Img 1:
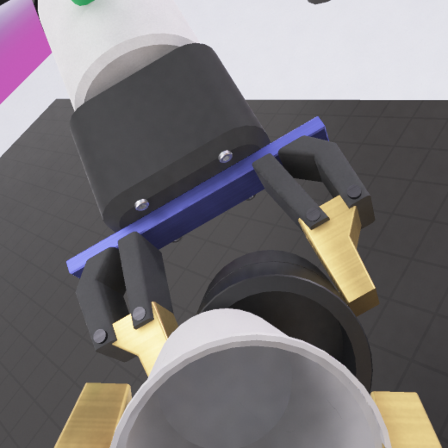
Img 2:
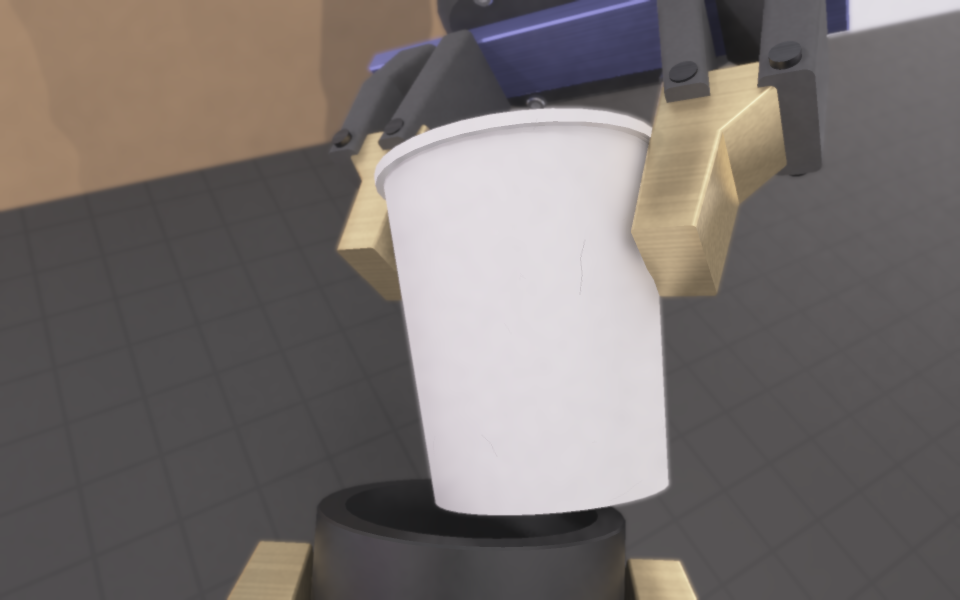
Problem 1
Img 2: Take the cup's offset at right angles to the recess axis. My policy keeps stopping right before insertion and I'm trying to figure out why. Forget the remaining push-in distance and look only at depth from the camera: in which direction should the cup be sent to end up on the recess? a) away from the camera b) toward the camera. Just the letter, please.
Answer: a

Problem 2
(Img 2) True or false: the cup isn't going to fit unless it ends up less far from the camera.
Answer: False

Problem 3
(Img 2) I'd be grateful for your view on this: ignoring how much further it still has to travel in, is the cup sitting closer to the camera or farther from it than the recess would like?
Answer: closer

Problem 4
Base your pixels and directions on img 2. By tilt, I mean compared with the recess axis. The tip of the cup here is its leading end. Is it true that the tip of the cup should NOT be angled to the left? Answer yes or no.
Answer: no

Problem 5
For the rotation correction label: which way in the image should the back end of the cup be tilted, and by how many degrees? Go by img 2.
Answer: Right, 8.2°

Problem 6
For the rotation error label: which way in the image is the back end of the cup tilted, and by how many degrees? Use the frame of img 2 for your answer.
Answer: Left, 8.2°

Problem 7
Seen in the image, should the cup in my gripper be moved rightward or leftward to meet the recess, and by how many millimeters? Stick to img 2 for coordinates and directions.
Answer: Leftward, 14 mm
